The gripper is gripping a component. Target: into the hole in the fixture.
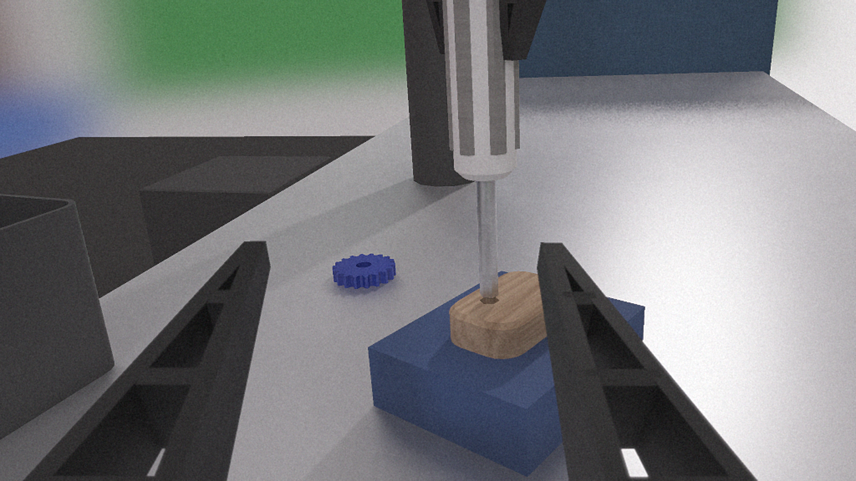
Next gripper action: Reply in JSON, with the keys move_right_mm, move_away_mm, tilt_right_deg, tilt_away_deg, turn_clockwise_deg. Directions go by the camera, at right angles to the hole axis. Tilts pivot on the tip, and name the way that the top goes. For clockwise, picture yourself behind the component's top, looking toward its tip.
{"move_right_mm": 0.1, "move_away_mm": 0.1, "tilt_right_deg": 0, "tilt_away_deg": 0, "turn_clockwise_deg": -6}

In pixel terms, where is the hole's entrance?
[489, 300]

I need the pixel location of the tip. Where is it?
[489, 295]

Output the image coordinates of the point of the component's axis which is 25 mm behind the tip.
[487, 235]

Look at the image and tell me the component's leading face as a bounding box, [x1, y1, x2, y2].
[481, 292, 496, 298]

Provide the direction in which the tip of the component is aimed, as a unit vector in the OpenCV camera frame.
[0.06, 0.94, 0.34]

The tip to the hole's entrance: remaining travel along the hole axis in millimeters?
2 mm

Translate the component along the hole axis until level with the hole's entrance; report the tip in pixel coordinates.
[489, 300]

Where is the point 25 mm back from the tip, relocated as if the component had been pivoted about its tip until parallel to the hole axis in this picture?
[487, 235]

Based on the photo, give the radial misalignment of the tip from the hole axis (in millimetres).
0
